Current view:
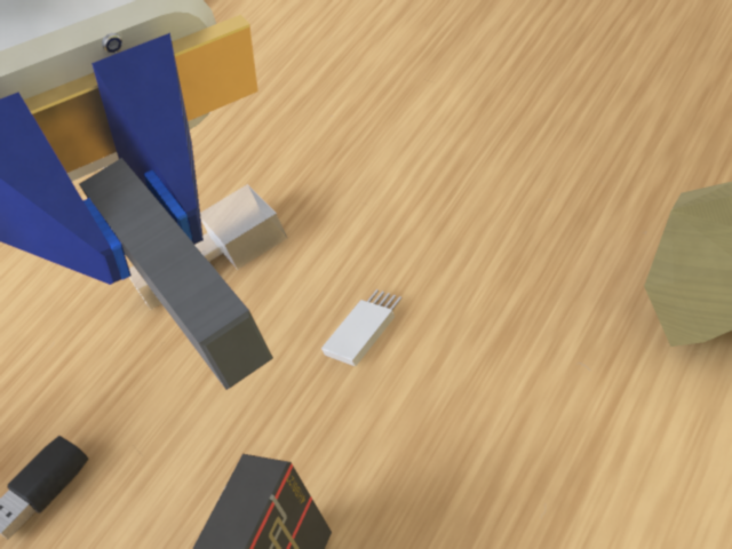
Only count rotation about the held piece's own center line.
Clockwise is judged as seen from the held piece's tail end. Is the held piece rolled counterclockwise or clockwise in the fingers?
clockwise
